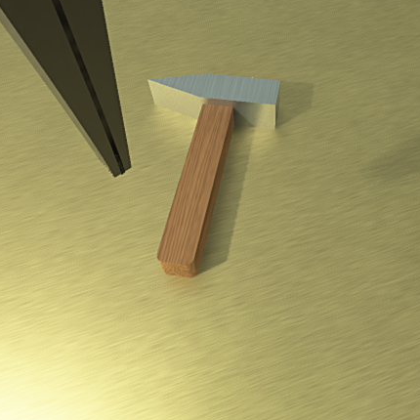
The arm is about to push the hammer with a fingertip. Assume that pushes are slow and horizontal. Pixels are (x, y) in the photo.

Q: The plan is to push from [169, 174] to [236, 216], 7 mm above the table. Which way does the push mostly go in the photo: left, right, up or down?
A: right

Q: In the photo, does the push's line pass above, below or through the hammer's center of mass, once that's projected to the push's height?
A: Below it

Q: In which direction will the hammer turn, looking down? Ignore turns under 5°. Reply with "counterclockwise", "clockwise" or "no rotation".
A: counterclockwise
